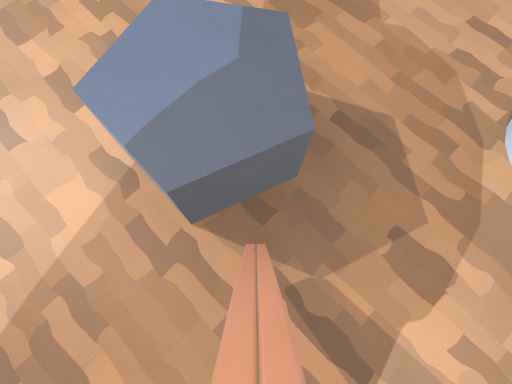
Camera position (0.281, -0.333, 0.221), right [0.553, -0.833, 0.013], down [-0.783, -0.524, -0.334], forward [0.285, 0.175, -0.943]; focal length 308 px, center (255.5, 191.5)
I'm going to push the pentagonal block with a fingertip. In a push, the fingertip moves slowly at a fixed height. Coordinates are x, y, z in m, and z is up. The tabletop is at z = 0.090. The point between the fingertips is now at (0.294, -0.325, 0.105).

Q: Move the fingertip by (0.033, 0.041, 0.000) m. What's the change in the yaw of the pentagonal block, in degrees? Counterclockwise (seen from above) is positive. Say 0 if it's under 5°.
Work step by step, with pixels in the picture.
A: The push goes from (255, 256) to (218, 138).
In the picture, it goes mostly up.
The center of mass is at (208, 110). Projected to the push's height, it's at (210, 118).
The push's line passes through the center of mass.
Pushing up, through the center of mass, slides it with almost no turn.
Answer: 0

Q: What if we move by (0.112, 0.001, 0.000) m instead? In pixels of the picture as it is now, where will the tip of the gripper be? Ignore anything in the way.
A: (383, 57)

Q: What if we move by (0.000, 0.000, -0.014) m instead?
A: (255, 261)

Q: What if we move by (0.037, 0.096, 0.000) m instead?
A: (127, 72)

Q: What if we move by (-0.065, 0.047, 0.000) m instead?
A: (35, 340)

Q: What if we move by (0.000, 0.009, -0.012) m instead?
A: (236, 248)

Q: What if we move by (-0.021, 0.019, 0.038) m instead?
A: (147, 265)
